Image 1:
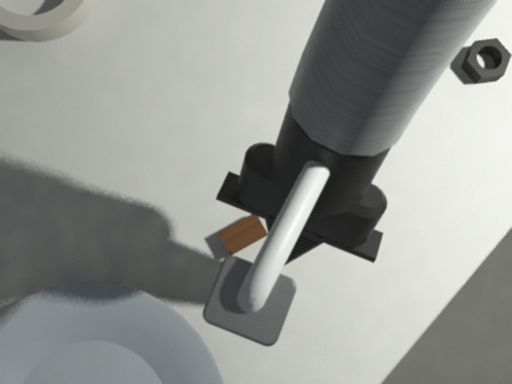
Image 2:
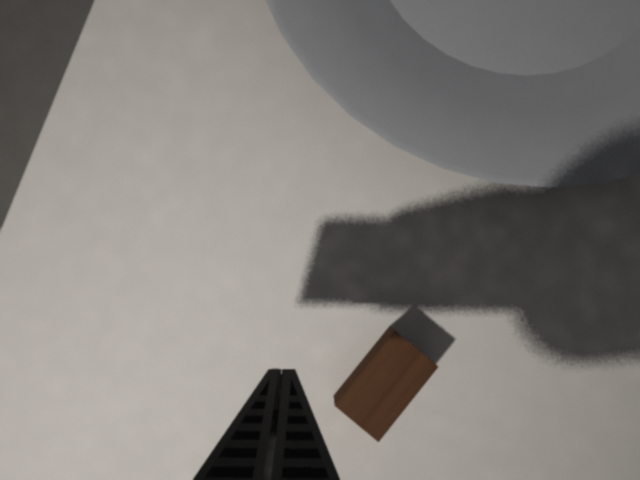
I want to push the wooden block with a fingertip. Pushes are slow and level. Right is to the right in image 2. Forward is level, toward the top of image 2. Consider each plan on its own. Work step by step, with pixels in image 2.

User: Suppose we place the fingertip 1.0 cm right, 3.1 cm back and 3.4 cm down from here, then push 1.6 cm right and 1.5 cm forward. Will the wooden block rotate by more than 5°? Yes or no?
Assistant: Center of mass: (384, 381)
Path: (316, 443) to (360, 402)
The line of the push goes through the center of mass.
That leaves almost no lever to turn it.
Answer: No

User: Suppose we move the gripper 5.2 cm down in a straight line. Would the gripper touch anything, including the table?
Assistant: Path of the gripper's tip: (282, 382) to (292, 348)
Height above the table: 3.9 cm to -1.2 cm
After 3.7 cm, a finger hits the table at (288, 366).
Answer: Yes

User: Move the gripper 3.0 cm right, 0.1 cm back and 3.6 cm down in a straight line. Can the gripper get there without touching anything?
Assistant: Path of the gripper's tip: (282, 382) to (369, 358)
Height above the table: 3.9 cm to 0.3 cm
After 3.4 cm, a finger hits the wooden block at (359, 377).
Answer: No.

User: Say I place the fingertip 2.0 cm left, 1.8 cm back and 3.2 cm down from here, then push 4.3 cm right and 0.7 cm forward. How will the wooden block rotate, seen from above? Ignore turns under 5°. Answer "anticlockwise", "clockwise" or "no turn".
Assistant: Center of mass: (384, 381)
Path: (233, 407) to (351, 387)
The line of the push goes through the center of mass.
The fingertip meets that side 49° from head-on, so it slides along it, and the force ends up right of the center of mass.
That turns it counterclockwise.
Answer: anticlockwise

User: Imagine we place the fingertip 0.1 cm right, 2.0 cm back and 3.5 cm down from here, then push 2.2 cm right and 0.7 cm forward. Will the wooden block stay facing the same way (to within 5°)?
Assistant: Center of mass: (384, 381)
Path: (291, 411) to (350, 391)
The line of the push goes through the center of mass.
That leaves almost no lever to turn it.
Answer: Yes.
